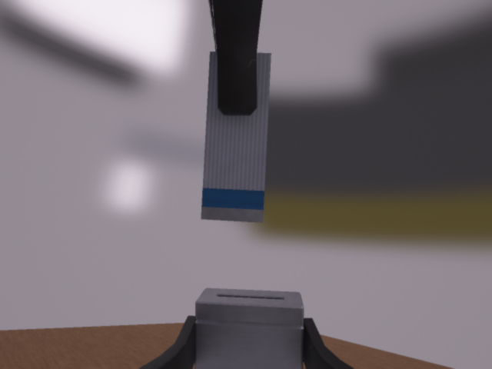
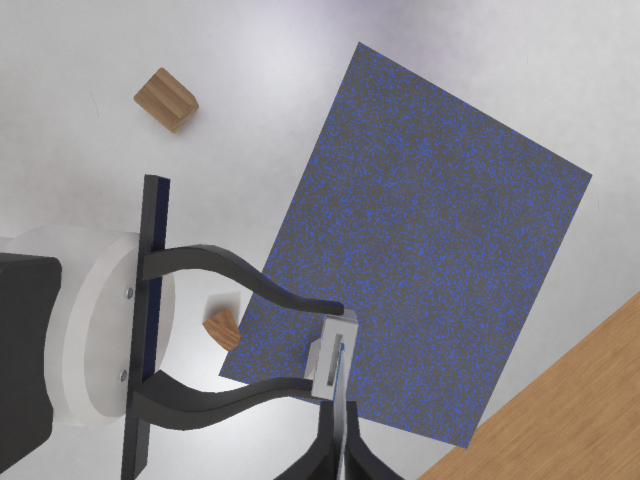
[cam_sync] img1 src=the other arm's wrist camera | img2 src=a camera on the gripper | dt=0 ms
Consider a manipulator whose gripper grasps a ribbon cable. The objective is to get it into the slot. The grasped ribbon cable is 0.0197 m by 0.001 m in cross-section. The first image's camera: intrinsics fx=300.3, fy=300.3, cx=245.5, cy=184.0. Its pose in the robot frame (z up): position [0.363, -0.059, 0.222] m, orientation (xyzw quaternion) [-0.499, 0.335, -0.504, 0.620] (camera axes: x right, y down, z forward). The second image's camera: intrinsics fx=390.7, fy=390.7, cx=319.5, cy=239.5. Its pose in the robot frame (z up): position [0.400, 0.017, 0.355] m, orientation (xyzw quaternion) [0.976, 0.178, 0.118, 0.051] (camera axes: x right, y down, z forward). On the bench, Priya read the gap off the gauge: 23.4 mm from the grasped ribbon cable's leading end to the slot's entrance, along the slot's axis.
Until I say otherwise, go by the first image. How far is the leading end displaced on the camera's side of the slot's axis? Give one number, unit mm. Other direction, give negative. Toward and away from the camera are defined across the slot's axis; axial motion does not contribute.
-1
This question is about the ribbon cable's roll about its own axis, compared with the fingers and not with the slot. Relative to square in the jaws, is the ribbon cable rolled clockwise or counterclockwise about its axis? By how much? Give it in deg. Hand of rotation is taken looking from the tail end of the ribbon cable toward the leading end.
8.9 deg clockwise
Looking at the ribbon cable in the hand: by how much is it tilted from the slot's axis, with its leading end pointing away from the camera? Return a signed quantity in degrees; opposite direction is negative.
0.1
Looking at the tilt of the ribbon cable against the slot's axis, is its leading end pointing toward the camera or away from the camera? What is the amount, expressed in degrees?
0.1 deg away
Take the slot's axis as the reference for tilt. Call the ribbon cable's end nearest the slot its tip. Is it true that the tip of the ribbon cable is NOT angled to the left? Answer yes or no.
no
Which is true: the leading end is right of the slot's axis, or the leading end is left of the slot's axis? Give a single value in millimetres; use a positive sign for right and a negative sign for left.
-6
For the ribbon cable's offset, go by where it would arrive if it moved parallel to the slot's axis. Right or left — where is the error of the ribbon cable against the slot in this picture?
Left
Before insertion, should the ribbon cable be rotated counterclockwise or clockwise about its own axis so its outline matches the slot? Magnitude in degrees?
2.4 deg clockwise
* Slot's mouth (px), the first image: (250, 296)
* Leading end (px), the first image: (231, 220)
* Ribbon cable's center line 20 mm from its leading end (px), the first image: (235, 157)
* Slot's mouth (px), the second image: (334, 360)
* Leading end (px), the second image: (338, 367)
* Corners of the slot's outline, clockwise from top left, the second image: (336, 334), (342, 335), (332, 386), (327, 385)
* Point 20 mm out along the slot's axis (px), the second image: (334, 381)
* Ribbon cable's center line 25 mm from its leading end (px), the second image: (338, 405)
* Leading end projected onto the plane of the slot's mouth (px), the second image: (338, 345)
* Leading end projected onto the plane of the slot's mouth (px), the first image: (230, 295)
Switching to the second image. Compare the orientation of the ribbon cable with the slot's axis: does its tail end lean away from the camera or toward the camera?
Away
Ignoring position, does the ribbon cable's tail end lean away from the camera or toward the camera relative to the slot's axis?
Away
